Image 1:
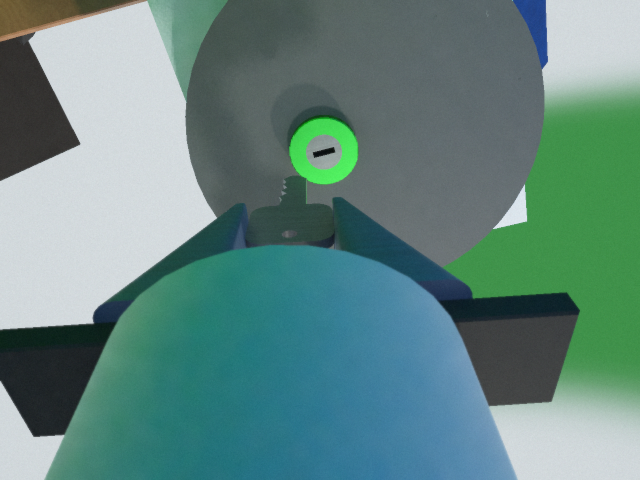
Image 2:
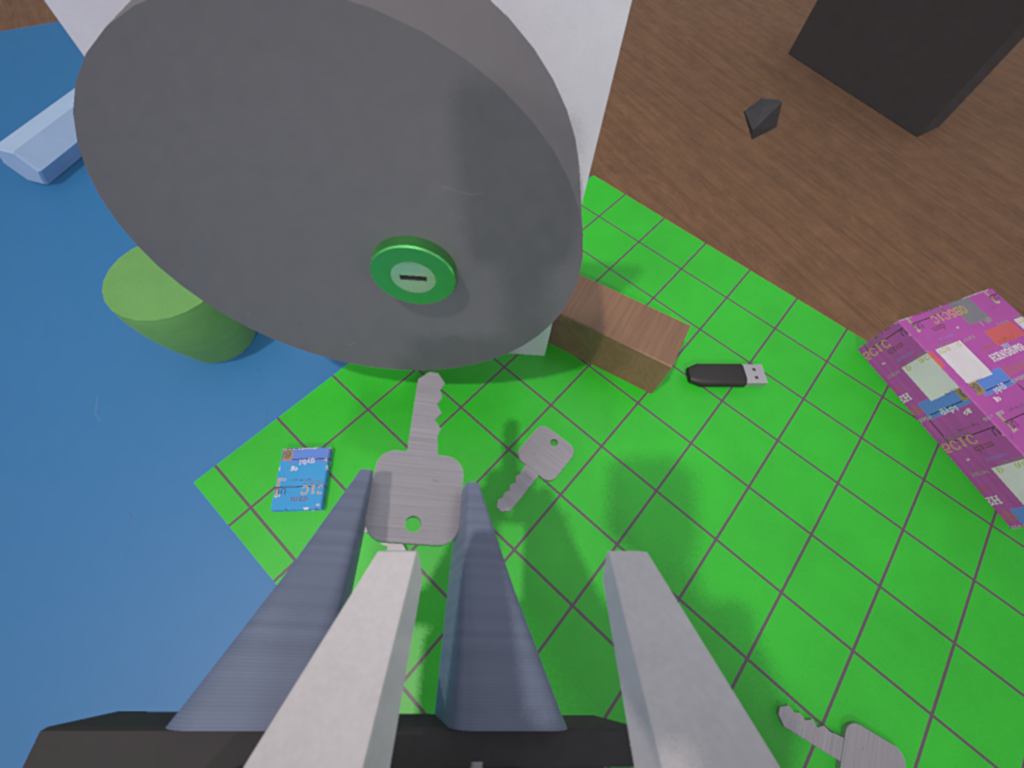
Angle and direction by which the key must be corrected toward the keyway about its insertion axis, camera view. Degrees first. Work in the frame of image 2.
12° counterclockwise
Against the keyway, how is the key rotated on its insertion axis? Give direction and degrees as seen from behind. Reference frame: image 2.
Clockwise 12°
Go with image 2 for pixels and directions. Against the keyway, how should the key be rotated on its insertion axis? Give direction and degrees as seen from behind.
Anticlockwise 12°
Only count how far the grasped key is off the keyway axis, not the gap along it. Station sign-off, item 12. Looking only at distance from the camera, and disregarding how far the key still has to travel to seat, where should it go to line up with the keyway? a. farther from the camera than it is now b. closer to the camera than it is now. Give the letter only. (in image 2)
b
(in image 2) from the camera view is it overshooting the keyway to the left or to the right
to the right
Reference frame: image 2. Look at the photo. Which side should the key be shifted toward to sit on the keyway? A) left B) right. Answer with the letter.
A
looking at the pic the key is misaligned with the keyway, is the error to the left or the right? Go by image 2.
to the right
